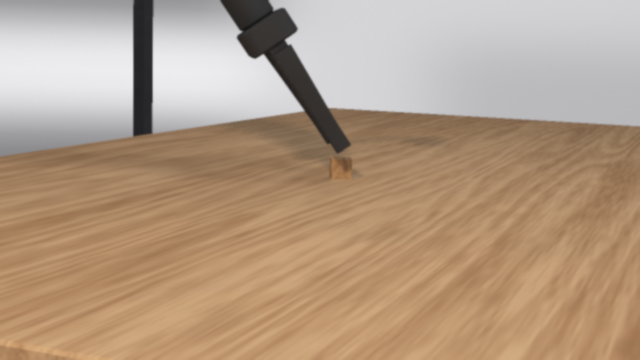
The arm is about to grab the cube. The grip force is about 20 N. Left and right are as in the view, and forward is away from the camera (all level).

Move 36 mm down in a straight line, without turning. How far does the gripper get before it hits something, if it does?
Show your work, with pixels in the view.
Path of the gripper's tip: [338, 144] to [337, 179]
Height above the table: 35 mm to -1 mm
After 31 mm, a finger hits the table at [326, 173].
Answer: About 31 mm
